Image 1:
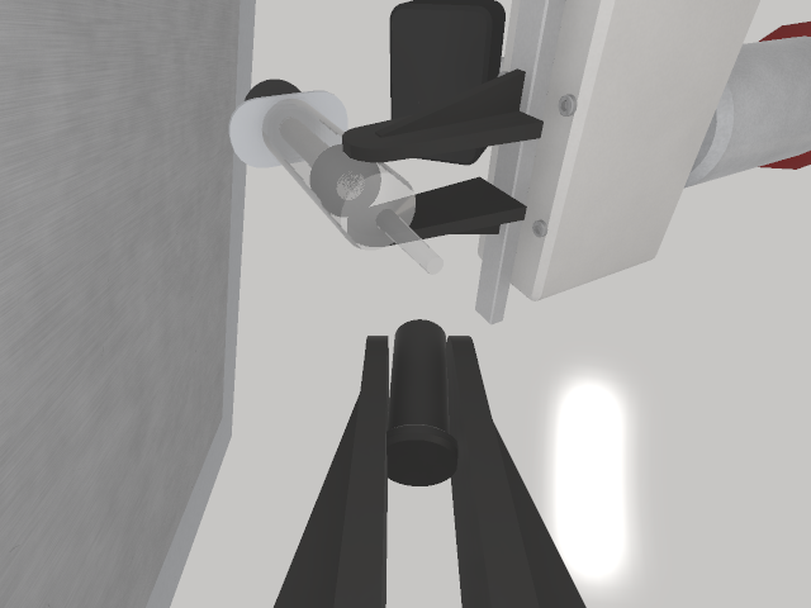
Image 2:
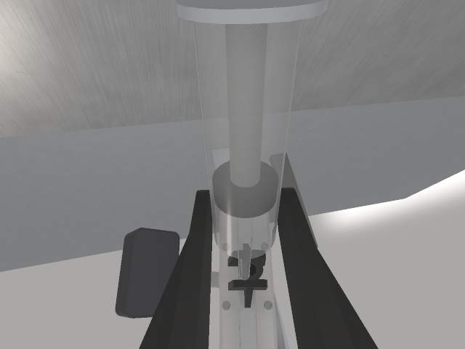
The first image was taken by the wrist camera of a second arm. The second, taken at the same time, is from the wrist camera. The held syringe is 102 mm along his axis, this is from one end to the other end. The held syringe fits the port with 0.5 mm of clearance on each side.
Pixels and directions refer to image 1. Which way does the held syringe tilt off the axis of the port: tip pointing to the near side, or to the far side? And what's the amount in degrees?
1.4 deg to the far side

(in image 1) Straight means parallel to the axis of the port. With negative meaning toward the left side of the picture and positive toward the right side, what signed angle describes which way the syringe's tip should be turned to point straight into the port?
-31.2°

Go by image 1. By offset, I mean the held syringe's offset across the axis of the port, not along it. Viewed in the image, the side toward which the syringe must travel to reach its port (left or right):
Left

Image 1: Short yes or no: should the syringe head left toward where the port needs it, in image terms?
Yes

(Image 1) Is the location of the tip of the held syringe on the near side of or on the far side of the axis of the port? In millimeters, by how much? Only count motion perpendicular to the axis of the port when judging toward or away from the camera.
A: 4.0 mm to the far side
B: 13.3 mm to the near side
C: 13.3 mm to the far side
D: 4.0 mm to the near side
D

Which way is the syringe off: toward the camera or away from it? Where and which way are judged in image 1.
Toward the camera, 4.0 mm.
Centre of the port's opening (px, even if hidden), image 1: (420, 339)
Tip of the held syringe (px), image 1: (435, 266)
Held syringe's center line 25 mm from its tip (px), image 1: (377, 211)
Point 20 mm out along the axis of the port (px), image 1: (422, 272)
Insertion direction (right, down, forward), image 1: [-0.06, 0.63, -0.78]
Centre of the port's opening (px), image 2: (252, 268)
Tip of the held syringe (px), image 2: (244, 275)
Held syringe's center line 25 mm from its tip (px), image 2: (244, 230)
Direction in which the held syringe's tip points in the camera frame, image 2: [0.03, 0.77, 0.64]
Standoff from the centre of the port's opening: 16.4 mm
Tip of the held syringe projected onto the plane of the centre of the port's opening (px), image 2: (243, 275)
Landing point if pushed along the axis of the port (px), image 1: (435, 321)

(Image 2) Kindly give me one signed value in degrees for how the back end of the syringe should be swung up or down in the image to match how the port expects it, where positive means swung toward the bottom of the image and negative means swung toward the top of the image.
+31.2°

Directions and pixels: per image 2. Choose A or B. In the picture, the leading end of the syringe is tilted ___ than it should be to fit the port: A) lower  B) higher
A

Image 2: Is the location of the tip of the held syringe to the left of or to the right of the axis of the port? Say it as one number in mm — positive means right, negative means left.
-4.1

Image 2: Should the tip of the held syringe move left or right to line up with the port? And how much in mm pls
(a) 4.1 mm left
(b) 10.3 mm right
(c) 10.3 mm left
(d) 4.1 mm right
d
